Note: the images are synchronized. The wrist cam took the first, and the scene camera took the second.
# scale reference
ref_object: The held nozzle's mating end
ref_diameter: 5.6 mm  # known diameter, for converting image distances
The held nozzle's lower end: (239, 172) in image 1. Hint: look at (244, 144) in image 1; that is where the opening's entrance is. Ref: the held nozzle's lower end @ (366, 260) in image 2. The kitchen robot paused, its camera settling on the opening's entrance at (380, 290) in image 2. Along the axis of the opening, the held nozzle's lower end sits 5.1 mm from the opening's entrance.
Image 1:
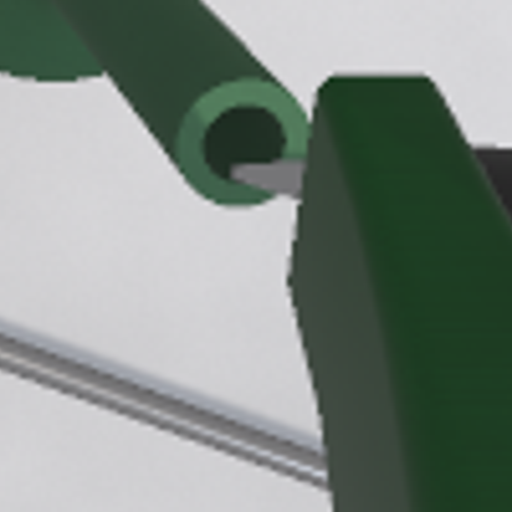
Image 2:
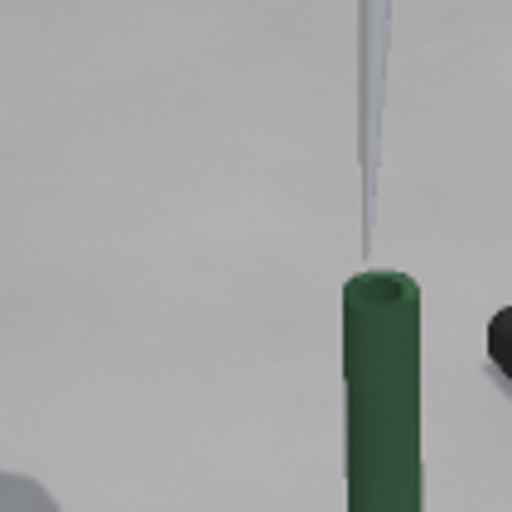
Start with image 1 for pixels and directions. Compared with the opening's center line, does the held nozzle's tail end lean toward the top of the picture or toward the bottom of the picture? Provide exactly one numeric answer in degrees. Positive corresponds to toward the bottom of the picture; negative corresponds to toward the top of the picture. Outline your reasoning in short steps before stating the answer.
Leading end at (239, 172)
10 mm back along its center line: (271, 176)
If it were straight, that would be at (279, 222)
The difference has a component of 42.6 px toward the top of the picture
At about 12.77 px/mm, that's 42.6 / 12.77 = 3.3 mm
Its tail end leans asin(3.3 / 10) = 19° that way, so its leading end points toward the bottom of the picture
Final answer: -19

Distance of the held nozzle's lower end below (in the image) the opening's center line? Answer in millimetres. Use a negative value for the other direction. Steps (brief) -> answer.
Leading end at (239, 172), opening at (244, 144)
Gap along the axis ≈ 5.1 mm
Pushed straight in, it lands at (220, 149)
Its miss has a component of 5.3 px toward the bottom of the picture
Scale that way ≈ 11.86 px/mm
Offset = 5.3 / 11.86 = 0.4 mm
Final answer: +0.4

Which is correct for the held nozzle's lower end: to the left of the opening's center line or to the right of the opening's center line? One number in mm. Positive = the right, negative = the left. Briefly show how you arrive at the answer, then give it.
Leading end at (239, 172), opening at (244, 144)
Gap along the axis ≈ 5.1 mm
Pushed straight in, it lands at (220, 149)
Its miss has a component of 23.4 px to the left
Scale that way ≈ 12.45 px/mm
Offset = 23.4 / 12.45 = 1.9 mm
Final answer: -1.9

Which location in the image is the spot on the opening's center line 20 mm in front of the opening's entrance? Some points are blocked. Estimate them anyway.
(327, 242)

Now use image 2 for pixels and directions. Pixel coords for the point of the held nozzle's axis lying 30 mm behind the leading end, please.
(373, 50)

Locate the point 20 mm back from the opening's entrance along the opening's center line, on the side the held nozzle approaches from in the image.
(378, 170)

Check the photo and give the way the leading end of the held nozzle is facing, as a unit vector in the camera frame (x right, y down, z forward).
[-0.01, 0.95, 0.31]

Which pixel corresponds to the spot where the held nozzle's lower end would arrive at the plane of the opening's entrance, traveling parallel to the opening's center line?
(366, 290)
